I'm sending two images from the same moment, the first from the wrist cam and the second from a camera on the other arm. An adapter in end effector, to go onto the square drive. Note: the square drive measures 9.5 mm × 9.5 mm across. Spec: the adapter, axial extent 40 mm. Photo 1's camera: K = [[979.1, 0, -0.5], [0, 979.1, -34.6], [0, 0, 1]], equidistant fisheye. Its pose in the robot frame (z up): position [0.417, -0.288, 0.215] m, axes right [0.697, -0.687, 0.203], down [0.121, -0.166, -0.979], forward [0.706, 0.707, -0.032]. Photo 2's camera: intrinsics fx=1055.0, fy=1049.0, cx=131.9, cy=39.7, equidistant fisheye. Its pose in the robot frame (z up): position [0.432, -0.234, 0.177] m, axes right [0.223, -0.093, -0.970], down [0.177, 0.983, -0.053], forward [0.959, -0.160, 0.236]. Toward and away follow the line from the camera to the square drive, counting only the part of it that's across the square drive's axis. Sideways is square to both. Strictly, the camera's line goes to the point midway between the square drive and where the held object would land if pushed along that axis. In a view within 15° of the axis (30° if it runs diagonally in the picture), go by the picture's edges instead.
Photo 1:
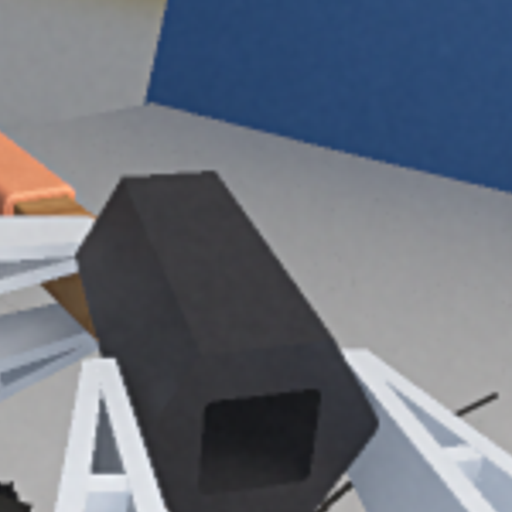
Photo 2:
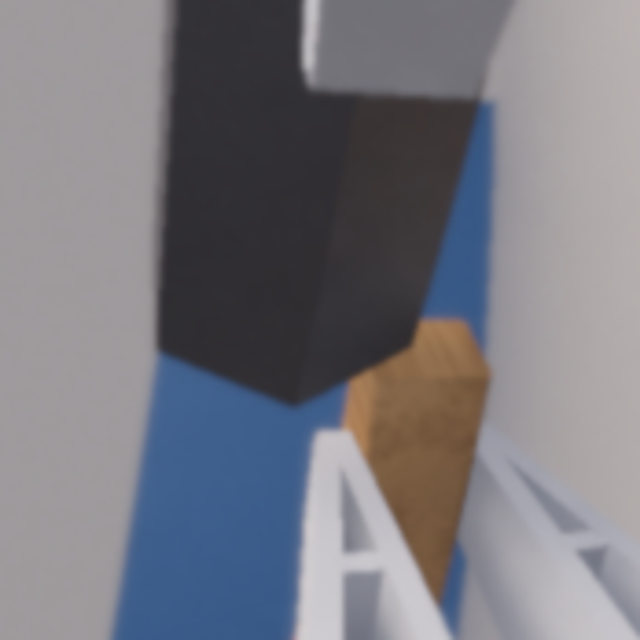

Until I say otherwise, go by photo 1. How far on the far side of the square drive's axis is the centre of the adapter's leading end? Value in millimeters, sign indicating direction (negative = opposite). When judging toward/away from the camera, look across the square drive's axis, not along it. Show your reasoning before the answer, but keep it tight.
Photo 1: leading end at [166, 247], square drive at [145, 319]
Photo 2: leading end at [278, 299], square drive at [422, 347]
Let g be the gap along the axis, d the offset away from photo 1's camera, and s the offset downward in photo 1
s ≈ -8.5 mm
In photo 1 it looks -3.9 mm out along the axis: 0.66 g + 0.75 d + 0.04 s = -3.9
In photo 2 it looks 2.1 mm out along the axis: 0.88 g + 0.43 d - 0.21 s = 2.1
Solving: g = 4.7 mm, d = -8.9 mm
Answer: -8.9

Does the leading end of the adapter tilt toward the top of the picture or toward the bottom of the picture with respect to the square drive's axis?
up

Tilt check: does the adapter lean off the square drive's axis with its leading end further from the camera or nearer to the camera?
further

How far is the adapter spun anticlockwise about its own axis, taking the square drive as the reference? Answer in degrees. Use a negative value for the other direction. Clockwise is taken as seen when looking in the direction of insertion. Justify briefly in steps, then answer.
Across its leading end, its midline runs from [79, 253] to [250, 240]
Matched to the square drive, that would run from [79, 249] to [249, 243]
So it's rolled about 2° anticlockwise
Answer: 2
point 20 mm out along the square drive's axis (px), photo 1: [232, 395]
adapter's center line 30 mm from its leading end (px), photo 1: [230, 381]
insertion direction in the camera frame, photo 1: [-0.37, -0.13, 0.92]
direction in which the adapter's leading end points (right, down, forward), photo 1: [-0.04, -0.15, 0.99]
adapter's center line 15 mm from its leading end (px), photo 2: [302, 146]
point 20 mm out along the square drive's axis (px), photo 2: [454, 111]
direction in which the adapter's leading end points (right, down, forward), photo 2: [-0.02, 0.85, 0.53]
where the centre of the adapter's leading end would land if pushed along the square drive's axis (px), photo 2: [273, 351]
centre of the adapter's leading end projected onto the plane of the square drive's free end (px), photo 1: [147, 233]

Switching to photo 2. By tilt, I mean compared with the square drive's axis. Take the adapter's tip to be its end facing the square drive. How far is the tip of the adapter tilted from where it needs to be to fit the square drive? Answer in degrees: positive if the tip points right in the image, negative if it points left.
-4°

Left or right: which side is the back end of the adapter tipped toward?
Right
